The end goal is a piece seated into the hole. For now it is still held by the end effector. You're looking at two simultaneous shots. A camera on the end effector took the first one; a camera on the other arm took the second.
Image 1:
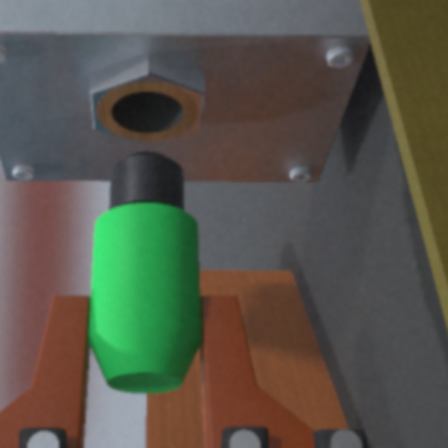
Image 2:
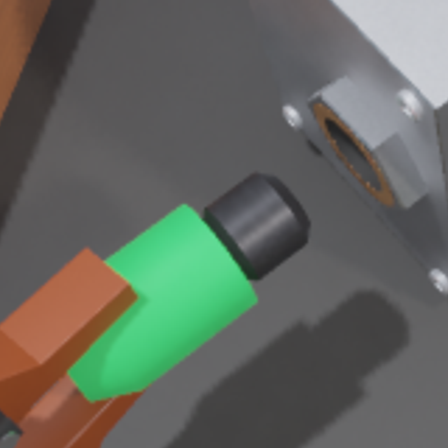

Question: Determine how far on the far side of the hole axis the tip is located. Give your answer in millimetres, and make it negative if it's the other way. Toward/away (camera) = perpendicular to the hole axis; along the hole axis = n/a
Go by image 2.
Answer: +0.2
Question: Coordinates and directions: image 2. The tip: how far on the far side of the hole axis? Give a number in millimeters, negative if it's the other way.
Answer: +0.2
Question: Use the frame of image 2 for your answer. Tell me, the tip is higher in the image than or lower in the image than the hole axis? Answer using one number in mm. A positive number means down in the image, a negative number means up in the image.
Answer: -0.2
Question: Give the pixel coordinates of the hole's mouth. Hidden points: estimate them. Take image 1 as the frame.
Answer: (147, 112)
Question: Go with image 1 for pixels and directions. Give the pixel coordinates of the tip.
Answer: (147, 164)
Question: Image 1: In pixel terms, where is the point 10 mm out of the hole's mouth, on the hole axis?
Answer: (147, 153)
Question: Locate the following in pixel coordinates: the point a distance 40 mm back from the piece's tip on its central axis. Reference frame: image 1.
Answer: (144, 366)
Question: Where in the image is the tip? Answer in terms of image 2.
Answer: (291, 200)
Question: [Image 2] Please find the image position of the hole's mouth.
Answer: (353, 154)
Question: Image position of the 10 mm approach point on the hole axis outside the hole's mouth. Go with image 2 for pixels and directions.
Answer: (304, 191)
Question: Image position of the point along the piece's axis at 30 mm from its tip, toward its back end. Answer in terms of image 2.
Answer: (135, 316)
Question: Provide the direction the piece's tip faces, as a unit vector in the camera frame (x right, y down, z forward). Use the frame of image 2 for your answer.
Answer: [0.74, -0.56, 0.36]
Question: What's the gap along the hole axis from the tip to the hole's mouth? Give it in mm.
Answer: 12.5 mm
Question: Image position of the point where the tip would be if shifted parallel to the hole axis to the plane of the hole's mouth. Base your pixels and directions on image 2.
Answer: (352, 154)
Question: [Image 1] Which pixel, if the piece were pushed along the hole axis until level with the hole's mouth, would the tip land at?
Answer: (147, 113)
